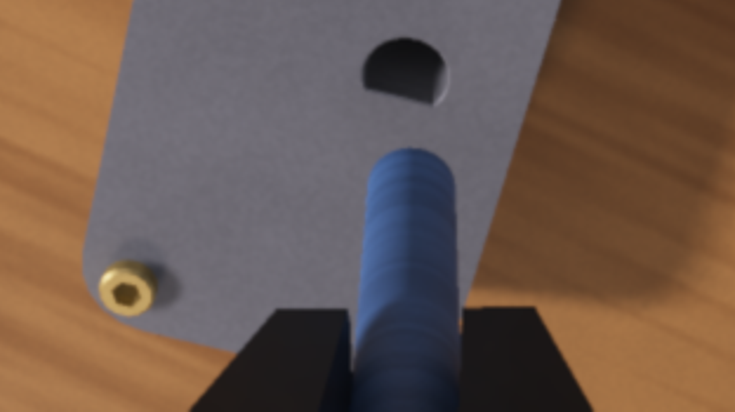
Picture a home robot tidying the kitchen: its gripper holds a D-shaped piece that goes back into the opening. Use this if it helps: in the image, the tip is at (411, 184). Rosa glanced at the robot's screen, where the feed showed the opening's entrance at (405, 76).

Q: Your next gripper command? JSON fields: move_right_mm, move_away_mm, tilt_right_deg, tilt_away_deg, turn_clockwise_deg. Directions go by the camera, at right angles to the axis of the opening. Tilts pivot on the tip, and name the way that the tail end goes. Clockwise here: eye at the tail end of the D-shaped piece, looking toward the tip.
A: {"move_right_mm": -1.0, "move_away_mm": -5.1, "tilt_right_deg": 0, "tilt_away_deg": 2, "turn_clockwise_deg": 17}

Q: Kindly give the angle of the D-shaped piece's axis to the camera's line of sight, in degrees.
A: 32

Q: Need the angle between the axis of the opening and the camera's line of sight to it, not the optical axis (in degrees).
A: 30

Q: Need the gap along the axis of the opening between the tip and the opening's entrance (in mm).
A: 10.4

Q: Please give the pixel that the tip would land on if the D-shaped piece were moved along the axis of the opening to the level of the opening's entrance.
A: (413, 122)

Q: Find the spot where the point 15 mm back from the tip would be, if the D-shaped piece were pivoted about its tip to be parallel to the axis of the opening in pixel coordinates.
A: (407, 293)
